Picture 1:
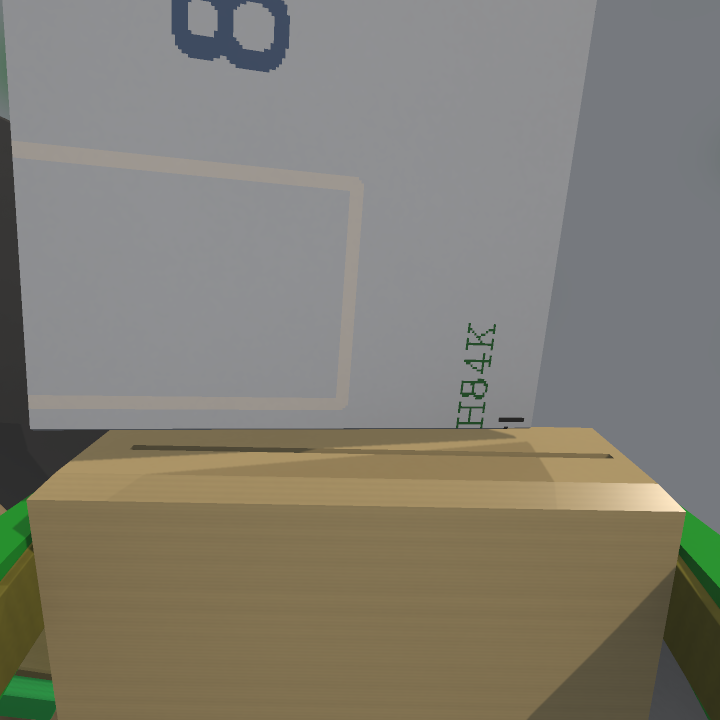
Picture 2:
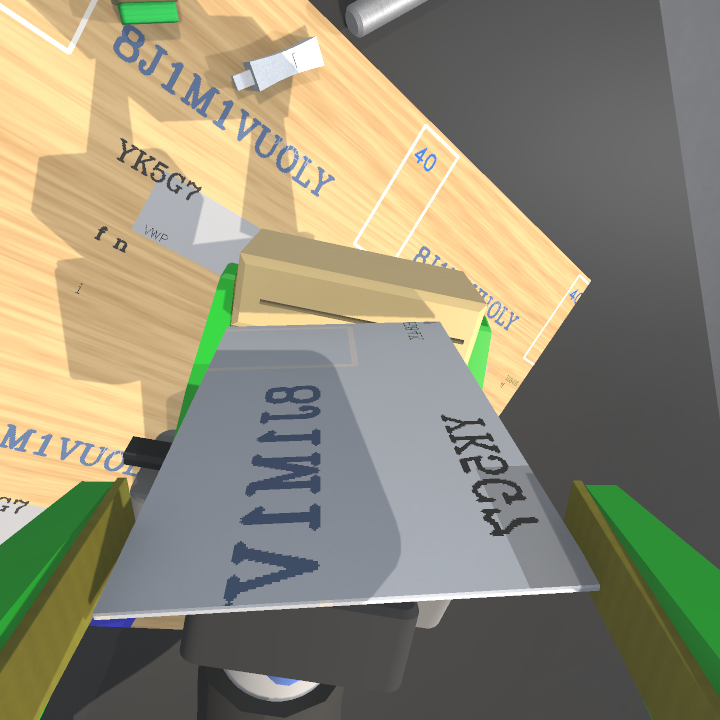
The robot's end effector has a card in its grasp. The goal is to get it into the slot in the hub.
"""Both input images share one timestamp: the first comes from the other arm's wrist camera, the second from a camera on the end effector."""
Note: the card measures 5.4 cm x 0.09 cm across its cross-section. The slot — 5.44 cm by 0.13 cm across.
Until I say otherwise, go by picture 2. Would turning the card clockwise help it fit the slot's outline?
Yes.
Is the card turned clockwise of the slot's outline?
No.
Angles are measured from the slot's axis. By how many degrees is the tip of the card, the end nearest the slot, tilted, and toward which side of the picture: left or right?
3° to the left
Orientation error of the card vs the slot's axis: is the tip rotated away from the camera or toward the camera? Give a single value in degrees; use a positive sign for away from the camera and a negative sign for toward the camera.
0
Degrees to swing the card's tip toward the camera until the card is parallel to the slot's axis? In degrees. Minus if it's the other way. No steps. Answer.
0
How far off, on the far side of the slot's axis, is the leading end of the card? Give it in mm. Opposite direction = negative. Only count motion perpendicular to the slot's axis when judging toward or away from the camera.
-0.1
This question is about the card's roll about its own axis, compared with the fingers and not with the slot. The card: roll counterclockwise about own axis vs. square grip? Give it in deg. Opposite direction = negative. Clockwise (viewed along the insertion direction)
1
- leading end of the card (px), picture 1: [306, 428]
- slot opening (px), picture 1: [371, 451]
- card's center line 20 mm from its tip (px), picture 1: [316, 242]
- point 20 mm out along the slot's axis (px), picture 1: [376, 273]
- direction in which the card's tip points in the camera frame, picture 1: [-0.08, 0.97, 0.22]
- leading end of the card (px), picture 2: [334, 325]
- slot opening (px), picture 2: [363, 322]
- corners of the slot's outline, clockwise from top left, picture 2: [263, 299], [460, 339], [459, 343], [263, 304]
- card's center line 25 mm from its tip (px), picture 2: [337, 365]
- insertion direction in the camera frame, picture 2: [-0.01, -0.41, 0.91]
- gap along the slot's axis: 3.1 mm
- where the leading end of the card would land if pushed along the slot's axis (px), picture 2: [335, 321]
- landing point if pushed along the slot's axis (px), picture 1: [306, 455]
